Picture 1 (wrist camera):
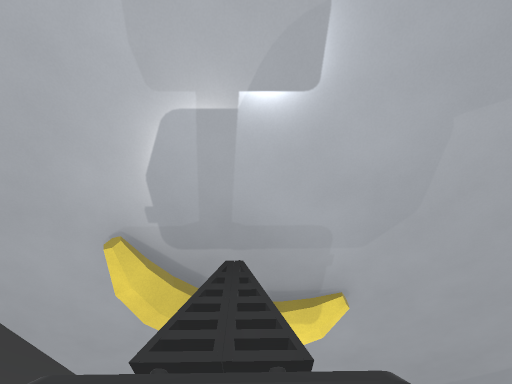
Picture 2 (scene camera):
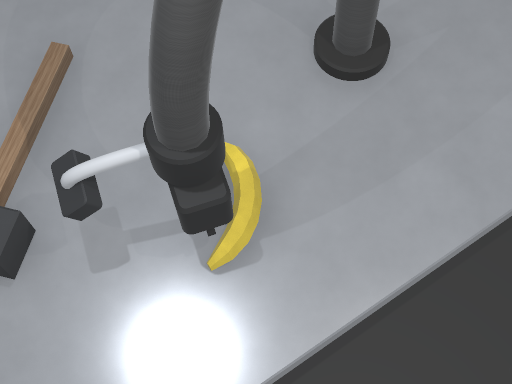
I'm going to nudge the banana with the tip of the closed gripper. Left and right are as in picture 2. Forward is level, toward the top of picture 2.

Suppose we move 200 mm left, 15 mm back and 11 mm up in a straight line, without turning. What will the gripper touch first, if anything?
The mallet
